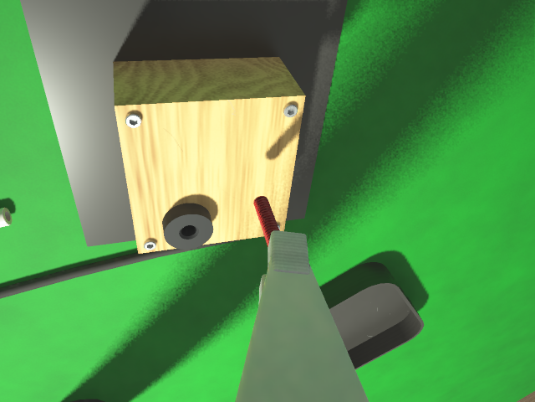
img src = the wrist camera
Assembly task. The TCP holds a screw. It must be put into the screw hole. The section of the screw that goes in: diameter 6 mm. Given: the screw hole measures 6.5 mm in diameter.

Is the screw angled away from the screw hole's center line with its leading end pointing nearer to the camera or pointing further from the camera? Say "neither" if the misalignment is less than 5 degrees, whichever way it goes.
neither
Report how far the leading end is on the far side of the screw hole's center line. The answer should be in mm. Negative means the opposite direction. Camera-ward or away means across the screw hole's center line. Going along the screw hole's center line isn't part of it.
-14.5
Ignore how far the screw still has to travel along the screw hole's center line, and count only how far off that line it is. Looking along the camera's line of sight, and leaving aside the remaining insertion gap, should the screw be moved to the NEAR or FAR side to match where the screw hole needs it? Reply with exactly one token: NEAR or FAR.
FAR
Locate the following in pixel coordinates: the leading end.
[260, 201]
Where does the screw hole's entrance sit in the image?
[189, 232]
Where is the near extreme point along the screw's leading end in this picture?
[259, 195]
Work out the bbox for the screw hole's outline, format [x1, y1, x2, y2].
[181, 226, 196, 237]
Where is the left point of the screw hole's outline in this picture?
[181, 234]
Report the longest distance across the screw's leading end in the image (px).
15 px
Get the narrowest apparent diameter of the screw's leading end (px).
11 px
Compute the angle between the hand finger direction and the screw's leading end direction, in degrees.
14 degrees
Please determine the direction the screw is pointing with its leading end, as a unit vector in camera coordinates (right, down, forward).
[-0.24, -0.64, 0.73]
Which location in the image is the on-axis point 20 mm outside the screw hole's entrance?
[196, 268]
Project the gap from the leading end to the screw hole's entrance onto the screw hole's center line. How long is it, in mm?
8.6 mm
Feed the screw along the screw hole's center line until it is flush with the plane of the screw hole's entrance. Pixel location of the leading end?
[255, 187]
